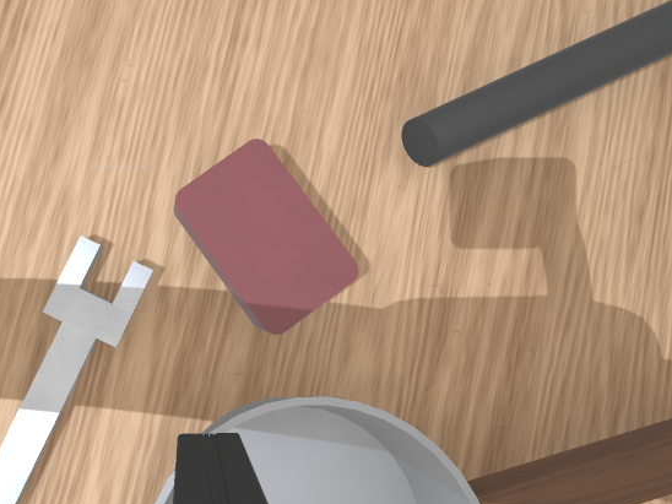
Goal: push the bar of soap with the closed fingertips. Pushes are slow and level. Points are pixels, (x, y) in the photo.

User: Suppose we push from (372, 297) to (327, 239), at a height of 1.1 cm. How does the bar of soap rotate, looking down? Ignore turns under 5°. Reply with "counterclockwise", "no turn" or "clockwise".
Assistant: counterclockwise
